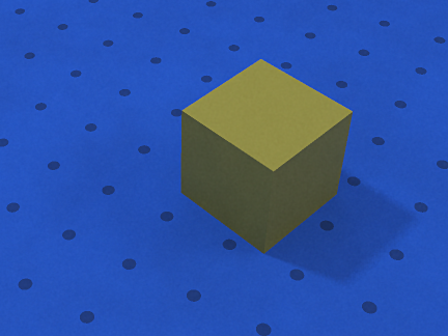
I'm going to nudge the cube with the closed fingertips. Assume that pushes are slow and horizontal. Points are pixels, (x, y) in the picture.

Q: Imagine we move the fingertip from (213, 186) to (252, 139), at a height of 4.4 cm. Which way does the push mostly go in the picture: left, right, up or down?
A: up

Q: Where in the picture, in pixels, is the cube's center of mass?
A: (262, 154)

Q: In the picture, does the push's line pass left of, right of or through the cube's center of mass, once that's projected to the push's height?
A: Through it

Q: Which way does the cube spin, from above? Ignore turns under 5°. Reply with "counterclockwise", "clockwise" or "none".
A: none
